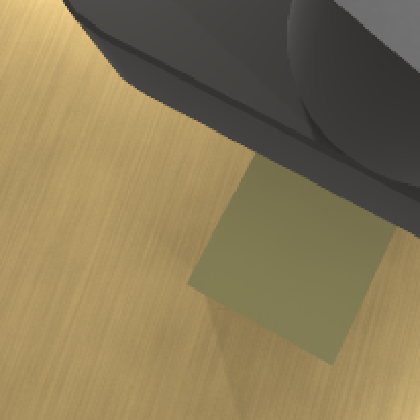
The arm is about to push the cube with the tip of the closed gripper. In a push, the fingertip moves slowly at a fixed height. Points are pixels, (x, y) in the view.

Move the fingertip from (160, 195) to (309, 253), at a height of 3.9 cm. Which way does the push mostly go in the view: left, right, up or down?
right

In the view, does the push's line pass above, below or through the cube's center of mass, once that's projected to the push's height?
Through it

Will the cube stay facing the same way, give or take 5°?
Yes.
